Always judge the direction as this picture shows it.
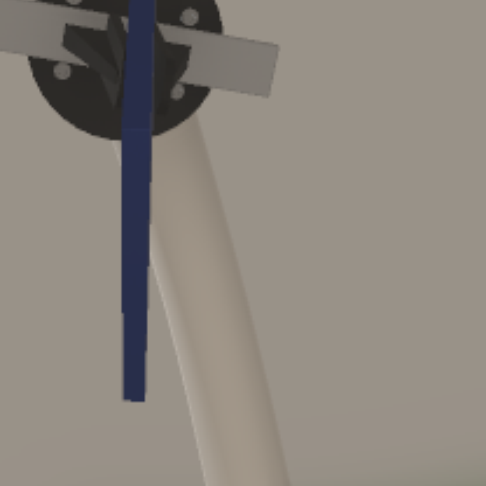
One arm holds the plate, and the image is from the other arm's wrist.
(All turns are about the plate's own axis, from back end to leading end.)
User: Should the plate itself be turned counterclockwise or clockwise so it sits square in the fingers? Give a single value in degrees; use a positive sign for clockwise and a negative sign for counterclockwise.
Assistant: 10
